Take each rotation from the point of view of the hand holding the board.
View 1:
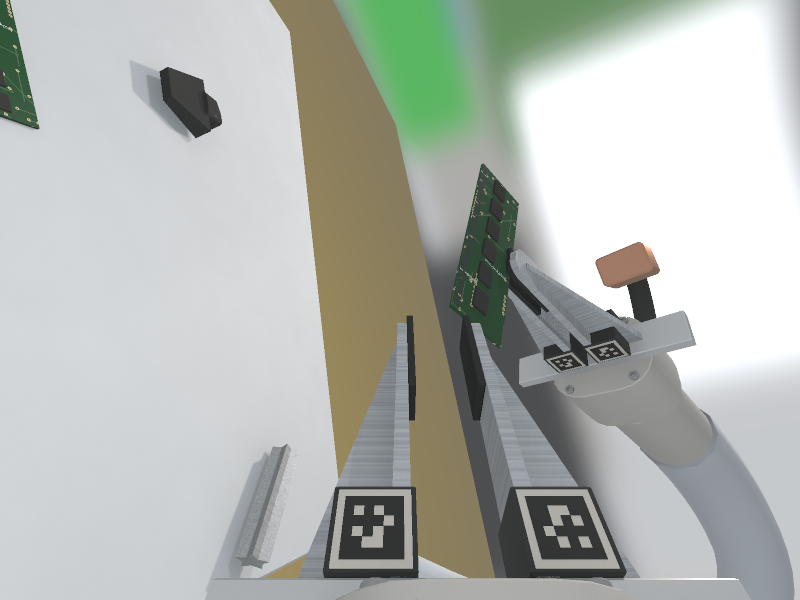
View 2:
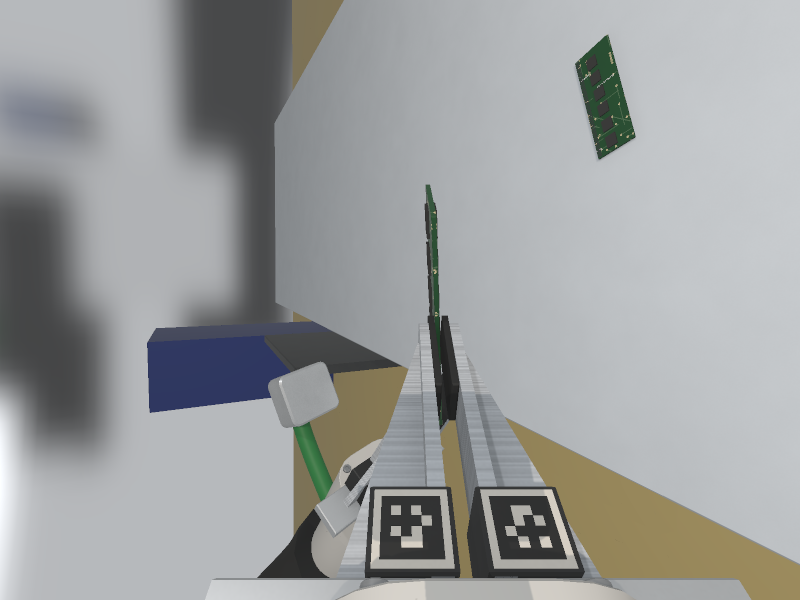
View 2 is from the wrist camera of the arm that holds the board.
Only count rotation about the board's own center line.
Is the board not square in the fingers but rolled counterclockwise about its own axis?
Yes
